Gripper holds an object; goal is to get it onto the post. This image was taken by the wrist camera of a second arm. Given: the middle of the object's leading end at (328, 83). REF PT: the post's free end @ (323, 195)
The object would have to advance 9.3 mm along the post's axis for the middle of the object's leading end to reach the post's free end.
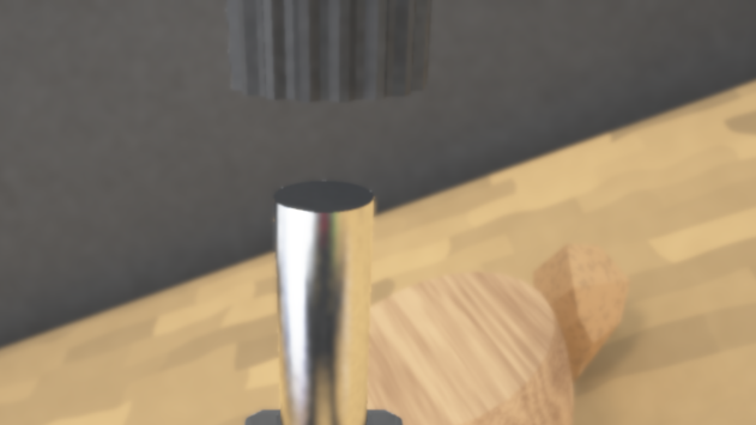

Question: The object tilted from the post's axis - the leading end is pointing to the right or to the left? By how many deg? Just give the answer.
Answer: 0 deg
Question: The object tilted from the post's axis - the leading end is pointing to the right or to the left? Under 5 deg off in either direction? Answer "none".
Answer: none
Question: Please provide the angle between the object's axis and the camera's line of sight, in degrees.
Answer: 81 deg
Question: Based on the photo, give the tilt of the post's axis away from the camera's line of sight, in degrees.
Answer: 71 deg
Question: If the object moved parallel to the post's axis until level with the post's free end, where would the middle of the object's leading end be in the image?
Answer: (328, 204)
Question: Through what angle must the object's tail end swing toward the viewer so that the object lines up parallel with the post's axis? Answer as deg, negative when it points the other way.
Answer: 1
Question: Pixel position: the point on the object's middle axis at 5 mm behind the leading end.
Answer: (328, 10)
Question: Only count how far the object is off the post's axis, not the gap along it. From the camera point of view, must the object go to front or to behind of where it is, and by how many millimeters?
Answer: To behind, 2.0 mm
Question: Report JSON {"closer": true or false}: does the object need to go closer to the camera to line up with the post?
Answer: {"closer": false}
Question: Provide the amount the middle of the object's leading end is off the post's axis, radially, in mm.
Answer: 2.1 mm
